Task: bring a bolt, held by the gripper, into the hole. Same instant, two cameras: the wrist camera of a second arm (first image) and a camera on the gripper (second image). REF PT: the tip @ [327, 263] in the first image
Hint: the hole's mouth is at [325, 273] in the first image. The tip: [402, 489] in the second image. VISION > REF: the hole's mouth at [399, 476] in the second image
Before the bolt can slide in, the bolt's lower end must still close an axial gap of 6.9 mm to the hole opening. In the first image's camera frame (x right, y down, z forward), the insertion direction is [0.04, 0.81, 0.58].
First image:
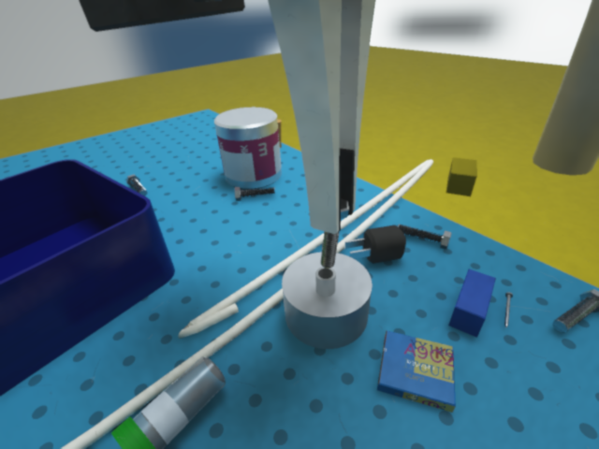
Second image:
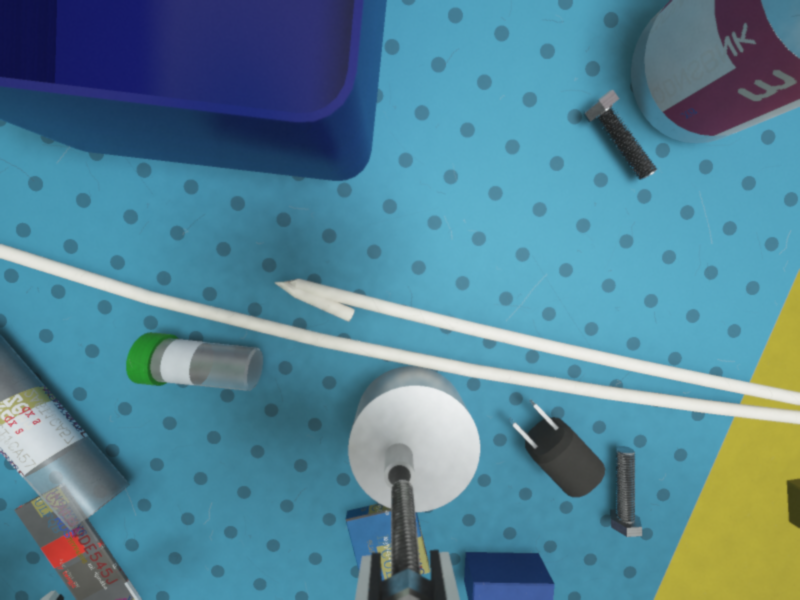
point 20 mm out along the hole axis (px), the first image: [325, 246]
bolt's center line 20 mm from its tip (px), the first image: [331, 236]
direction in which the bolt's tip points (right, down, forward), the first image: [-0.04, 0.79, 0.61]
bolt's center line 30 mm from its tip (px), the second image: [405, 572]
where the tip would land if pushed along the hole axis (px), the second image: [401, 477]
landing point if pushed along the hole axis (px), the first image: [327, 272]
